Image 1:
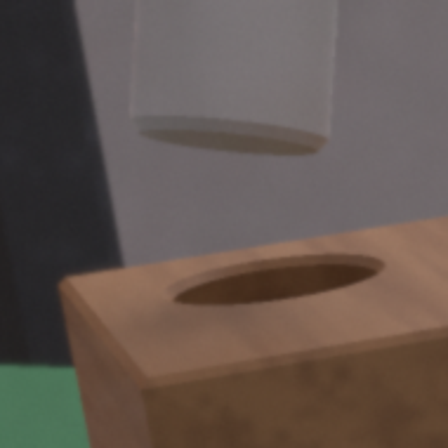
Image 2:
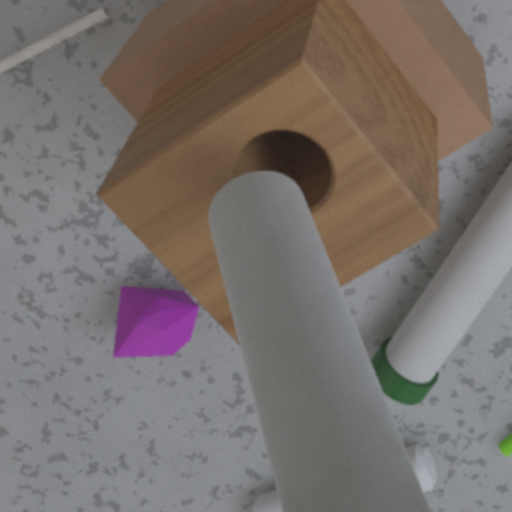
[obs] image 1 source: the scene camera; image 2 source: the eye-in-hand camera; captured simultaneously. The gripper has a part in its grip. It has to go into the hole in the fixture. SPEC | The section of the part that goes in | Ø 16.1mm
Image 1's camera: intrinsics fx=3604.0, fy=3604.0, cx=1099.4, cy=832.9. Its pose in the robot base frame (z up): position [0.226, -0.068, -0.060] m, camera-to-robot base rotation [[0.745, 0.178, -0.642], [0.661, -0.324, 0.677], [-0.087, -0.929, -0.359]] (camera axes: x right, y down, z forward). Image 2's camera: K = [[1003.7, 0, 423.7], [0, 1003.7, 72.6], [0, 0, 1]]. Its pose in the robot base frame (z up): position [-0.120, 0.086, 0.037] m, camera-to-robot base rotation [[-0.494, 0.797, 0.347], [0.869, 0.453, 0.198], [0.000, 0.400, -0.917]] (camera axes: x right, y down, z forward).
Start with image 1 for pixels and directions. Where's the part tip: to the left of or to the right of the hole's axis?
Left

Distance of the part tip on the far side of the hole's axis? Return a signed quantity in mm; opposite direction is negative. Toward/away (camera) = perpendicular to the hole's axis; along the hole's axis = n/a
-2

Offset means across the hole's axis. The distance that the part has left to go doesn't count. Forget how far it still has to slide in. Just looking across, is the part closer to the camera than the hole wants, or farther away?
closer

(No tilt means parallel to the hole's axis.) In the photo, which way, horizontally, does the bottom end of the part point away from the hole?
Left

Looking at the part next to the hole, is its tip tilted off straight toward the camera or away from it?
Its tip is tilted off toward the camera.

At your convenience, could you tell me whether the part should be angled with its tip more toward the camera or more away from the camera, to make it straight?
Away
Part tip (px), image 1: (229, 142)
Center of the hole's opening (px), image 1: (274, 278)
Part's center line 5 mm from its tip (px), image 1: (232, 81)
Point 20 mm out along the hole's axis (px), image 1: (233, 41)
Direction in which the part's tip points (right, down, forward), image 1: [-0.08, 1.00, 0.06]
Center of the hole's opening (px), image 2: (283, 174)
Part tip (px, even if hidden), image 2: (255, 208)
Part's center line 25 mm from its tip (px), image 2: (287, 305)
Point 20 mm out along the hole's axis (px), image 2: (267, 236)
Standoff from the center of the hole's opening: 12 mm
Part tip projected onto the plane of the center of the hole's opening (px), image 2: (266, 172)
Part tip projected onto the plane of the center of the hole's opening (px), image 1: (254, 287)

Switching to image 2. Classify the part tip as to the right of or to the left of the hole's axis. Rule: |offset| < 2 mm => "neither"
Left

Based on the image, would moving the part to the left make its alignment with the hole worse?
Yes
